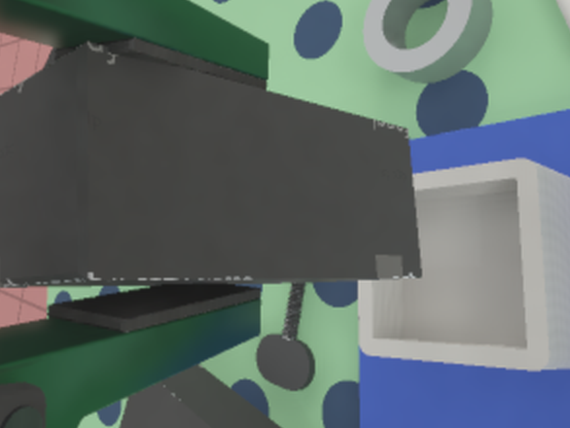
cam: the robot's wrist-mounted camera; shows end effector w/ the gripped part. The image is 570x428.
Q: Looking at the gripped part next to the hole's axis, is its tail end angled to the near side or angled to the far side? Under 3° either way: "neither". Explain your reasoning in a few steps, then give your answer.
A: Tip at (353, 211)
50 mm back along its center line: (136, 188)
If it were straight, that would be at (137, 163)
The difference has a component of 3.0 px to the near side
At about 4.22 px/mm, that's 3.0 / 4.22 = 0.7 mm
Its tail end leans asin(0.7 / 50) = 1° that way, so its tip points to the far side
=> neither
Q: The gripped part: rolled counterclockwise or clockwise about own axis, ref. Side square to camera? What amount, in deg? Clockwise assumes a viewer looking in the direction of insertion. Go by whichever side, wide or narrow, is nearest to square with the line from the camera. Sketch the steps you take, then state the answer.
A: Across its tip, its midline runs from (348, 148) to (359, 276)
Square to the camera, that would run from (360, 147) to (347, 275)
So it's rolled about 12° counterclockwise
=> Counterclockwise, 12°
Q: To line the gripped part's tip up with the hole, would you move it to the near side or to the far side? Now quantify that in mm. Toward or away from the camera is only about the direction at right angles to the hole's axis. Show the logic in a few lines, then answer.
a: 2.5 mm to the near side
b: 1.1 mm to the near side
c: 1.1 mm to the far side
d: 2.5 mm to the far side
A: Tip at (353, 211), hole at (439, 263)
Gap along the axis ≈ 29.3 mm
Pushed straight in, it lands at (434, 228)
Its miss has a component of 11.3 px to the far side
Scale that way ≈ 4.48 px/mm
Offset = 11.3 / 4.48 = 2.5 mm
=> a
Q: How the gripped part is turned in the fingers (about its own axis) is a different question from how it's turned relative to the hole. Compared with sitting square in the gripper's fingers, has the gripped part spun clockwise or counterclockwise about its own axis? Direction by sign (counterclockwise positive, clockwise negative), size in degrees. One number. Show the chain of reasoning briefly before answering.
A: Across its tip, its midline runs from (348, 148) to (359, 276)
Square in the fingers, that would run from (358, 147) to (349, 275)
So it's rolled about 10° counterclockwise
=> 10
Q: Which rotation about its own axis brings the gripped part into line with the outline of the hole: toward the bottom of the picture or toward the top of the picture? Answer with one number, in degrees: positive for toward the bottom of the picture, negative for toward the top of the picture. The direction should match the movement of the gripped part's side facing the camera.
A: 2
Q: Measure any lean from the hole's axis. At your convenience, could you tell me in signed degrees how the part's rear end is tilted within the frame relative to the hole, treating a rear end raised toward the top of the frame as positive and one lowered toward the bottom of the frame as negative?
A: -4°
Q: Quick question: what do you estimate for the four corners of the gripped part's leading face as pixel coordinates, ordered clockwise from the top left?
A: (299, 159), (406, 134), (420, 272), (306, 278)
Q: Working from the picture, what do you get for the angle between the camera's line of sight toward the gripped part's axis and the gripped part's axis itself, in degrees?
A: 35°
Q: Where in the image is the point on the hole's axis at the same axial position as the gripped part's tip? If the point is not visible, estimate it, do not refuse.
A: (358, 251)
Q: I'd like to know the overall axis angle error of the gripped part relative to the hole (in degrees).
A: 4°
